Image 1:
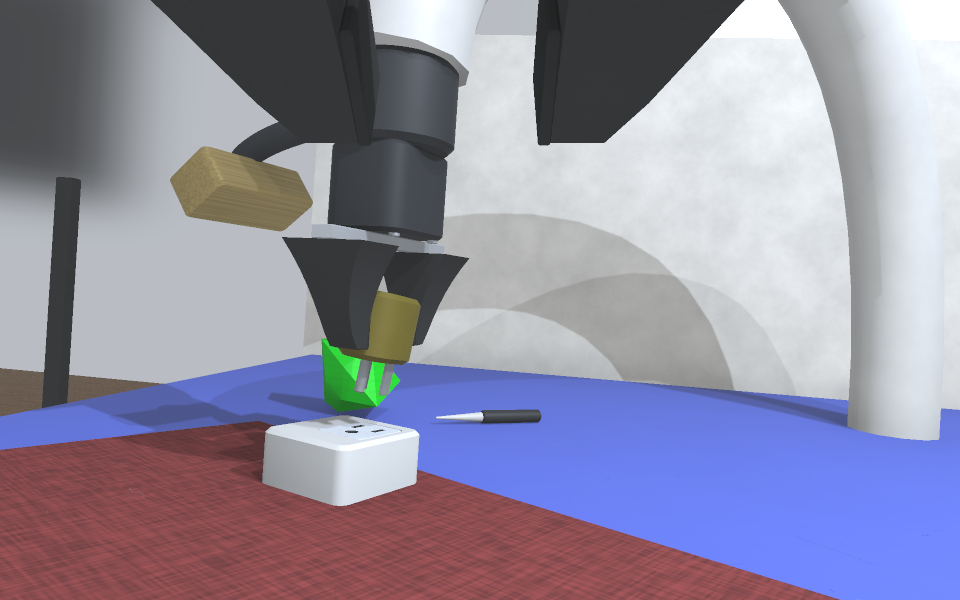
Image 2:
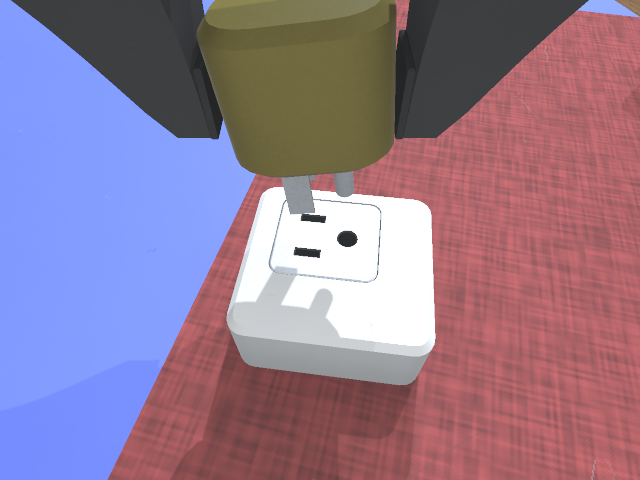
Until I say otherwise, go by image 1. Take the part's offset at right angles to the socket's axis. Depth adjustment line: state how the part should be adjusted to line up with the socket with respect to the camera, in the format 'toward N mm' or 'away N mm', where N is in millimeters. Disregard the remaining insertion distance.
toward 0.7 mm

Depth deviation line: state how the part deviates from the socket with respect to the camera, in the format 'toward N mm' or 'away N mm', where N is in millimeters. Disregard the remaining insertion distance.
away 0.7 mm

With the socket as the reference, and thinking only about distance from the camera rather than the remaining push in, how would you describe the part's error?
Further from the camera than the target

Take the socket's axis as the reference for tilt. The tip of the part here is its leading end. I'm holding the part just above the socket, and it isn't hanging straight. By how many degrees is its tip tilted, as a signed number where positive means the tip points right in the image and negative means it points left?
-8.4°

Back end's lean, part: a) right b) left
a

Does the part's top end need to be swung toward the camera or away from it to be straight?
The top end needs to be swung toward the camera.

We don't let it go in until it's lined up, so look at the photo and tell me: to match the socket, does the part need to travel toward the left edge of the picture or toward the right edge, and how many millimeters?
Toward the left edge, 1.4 mm

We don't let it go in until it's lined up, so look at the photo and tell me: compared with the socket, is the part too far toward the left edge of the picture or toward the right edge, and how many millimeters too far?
Toward the right edge, 1.4 mm
